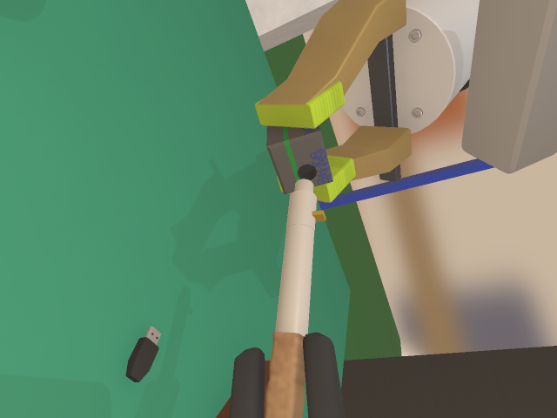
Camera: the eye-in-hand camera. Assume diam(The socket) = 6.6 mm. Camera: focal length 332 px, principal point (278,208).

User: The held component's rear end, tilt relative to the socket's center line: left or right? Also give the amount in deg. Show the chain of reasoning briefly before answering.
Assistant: Tip at (304,184)
50 mm back along its center line: (289,353)
If it were straight, that would be at (325,323)
The difference has a component of 44.2 px left
At about 4.53 px/mm, that's 44.2 / 4.53 = 9.8 mm
Its rear end leans asin(9.8 / 50) = 11° that way, so its tip points right
Answer: left, 11 degrees
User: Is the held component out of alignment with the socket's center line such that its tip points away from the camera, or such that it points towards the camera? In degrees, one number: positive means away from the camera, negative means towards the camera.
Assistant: -20
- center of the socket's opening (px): (307,172)
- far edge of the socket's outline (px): (308,180)
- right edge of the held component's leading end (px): (313,184)
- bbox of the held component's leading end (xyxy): [295, 178, 313, 189]
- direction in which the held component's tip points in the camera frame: [0.11, -0.85, 0.51]
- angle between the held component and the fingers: 24 degrees
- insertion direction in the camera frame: [-0.02, -0.61, 0.79]
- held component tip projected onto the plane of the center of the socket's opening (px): (302,170)
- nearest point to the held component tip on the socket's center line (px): (309,186)
